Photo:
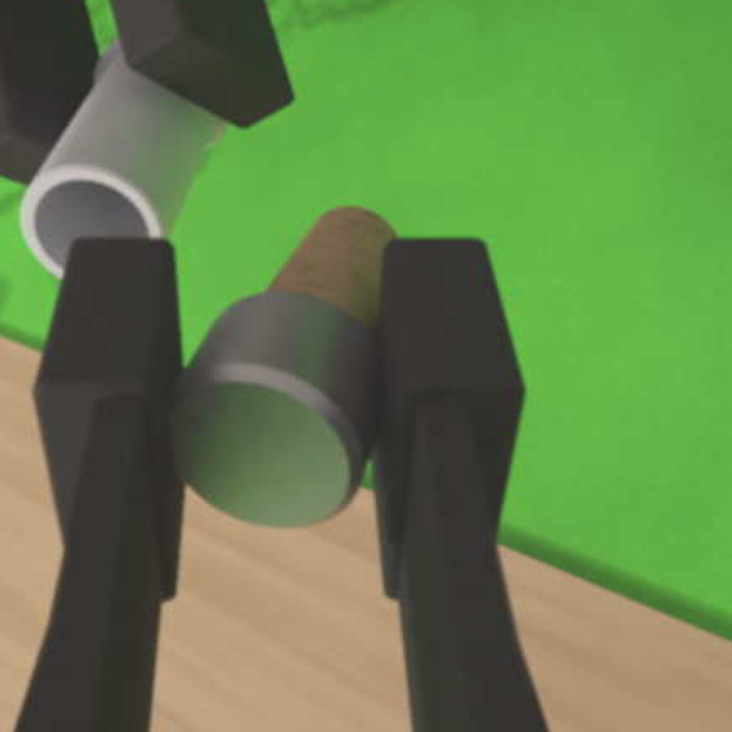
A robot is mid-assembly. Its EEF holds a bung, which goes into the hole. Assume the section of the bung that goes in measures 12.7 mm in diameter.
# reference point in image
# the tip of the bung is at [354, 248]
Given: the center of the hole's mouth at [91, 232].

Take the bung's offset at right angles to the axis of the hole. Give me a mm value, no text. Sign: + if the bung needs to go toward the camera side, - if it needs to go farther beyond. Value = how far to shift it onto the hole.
-10.1
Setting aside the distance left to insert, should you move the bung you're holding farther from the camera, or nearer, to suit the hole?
Farther
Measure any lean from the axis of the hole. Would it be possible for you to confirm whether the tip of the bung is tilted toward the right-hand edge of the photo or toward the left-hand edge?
It is tilted toward the right-hand edge.
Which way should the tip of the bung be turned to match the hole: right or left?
Left
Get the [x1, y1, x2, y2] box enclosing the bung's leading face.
[308, 205, 401, 290]
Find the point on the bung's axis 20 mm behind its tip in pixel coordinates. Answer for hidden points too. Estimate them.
[305, 354]
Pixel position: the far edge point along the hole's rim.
[80, 278]
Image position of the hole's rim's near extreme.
[103, 183]
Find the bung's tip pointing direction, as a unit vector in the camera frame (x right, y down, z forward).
[0.27, -0.59, 0.76]
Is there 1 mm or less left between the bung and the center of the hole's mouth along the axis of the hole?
yes
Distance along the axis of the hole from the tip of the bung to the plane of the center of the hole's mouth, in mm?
0.9 mm
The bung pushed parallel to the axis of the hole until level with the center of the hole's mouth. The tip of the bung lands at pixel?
[355, 244]
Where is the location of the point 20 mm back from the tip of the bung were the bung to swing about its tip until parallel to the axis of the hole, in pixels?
[336, 362]
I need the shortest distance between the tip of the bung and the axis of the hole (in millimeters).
29.3
